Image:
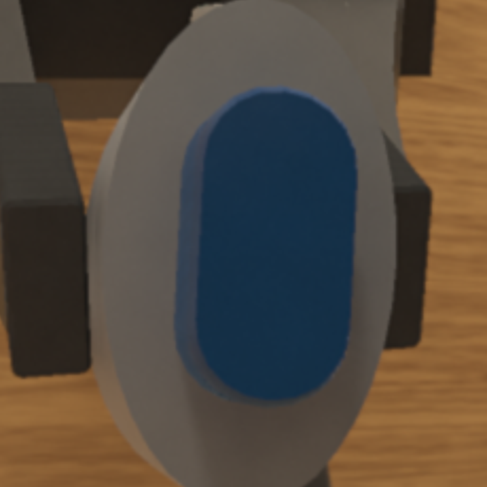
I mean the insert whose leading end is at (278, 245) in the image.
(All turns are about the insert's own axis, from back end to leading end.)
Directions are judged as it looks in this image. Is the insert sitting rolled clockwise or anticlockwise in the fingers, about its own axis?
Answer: clockwise

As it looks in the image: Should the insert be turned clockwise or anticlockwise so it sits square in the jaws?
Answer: anticlockwise

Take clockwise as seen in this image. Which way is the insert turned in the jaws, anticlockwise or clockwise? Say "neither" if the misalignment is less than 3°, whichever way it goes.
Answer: clockwise

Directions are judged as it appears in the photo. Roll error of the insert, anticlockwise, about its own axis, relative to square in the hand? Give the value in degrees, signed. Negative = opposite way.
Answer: -7.1

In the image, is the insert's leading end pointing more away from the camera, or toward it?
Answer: toward
